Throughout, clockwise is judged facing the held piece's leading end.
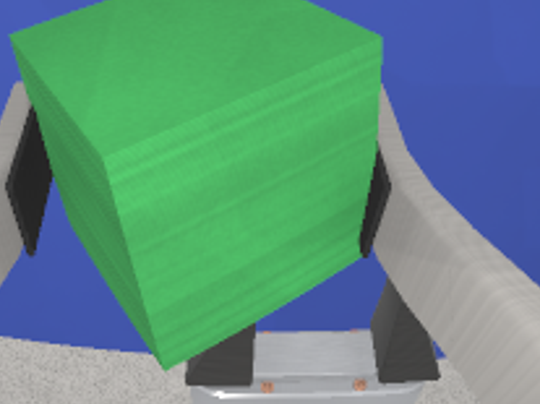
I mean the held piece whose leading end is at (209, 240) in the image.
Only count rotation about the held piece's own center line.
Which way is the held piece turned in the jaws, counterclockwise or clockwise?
Clockwise
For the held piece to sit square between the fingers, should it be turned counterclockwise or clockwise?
Counterclockwise
